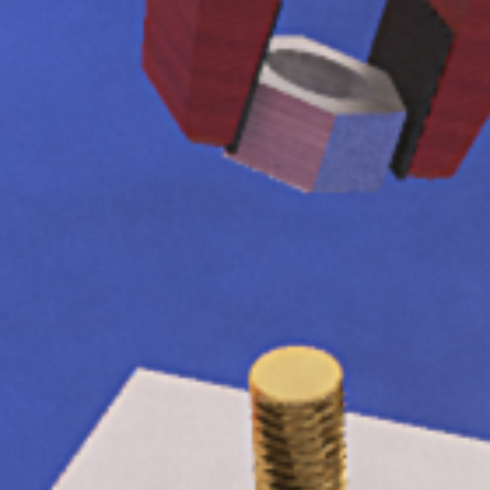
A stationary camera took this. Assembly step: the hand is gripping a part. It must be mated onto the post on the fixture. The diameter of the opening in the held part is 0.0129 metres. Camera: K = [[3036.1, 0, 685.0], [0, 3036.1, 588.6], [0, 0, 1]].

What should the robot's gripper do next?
Tilt the part's tail end 19 degrees to the left and 10 degrees nearer to the camera, pivoting on its leading end. Move the part 1.0 mm to the left and 0.7 mm nearer to the camera. Then push it straight on.
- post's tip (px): (295, 372)
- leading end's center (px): (293, 153)
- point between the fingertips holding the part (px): (294, 134)
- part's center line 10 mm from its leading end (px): (318, 76)
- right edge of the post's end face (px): (342, 371)
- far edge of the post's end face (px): (294, 345)
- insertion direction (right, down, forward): [-0.05, 0.75, 0.65]
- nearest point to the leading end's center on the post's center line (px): (285, 157)
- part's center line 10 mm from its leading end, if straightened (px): (290, 79)
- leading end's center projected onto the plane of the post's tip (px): (303, 368)
